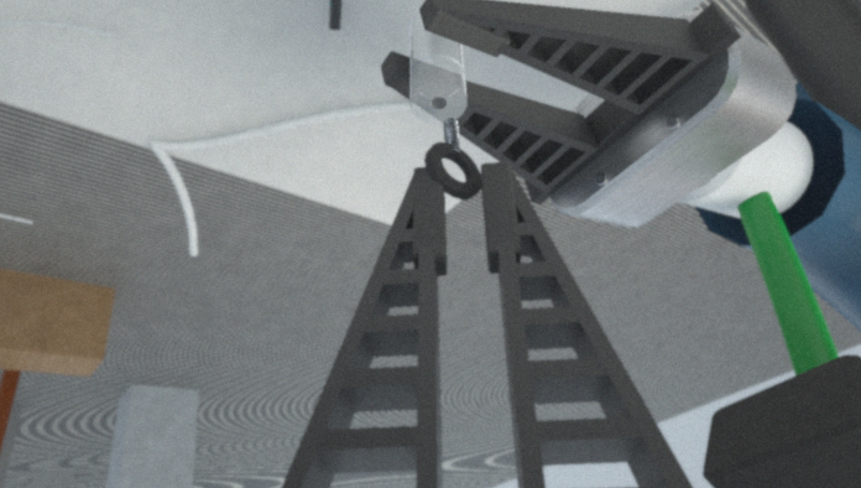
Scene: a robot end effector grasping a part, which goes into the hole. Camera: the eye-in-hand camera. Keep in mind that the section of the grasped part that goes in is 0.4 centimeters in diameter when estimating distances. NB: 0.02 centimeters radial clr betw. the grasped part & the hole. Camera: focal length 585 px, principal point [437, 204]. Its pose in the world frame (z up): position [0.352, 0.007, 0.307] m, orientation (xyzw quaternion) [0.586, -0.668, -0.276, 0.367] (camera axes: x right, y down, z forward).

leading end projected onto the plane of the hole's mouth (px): [449, 107]
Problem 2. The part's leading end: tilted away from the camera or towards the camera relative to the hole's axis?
away
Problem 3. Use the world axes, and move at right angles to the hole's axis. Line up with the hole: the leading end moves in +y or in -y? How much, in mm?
+y, 2.8 mm
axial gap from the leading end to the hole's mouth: 6.0 mm
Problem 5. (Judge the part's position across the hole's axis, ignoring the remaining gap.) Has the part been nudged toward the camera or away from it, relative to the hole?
Away from it
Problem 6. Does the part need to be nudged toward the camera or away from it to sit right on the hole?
Toward it
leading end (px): [450, 122]
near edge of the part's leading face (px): [450, 116]
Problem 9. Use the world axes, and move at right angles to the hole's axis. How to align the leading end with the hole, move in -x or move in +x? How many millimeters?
+x, 1.7 mm
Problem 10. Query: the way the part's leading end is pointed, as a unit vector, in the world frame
[-0.09, -0.13, -0.99]
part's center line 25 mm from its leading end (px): [455, 191]
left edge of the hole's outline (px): [430, 103]
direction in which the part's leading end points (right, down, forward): [-0.04, -0.75, 0.66]
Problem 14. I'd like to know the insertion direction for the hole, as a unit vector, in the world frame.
[-0.06, -0.13, -0.99]
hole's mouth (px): [438, 103]
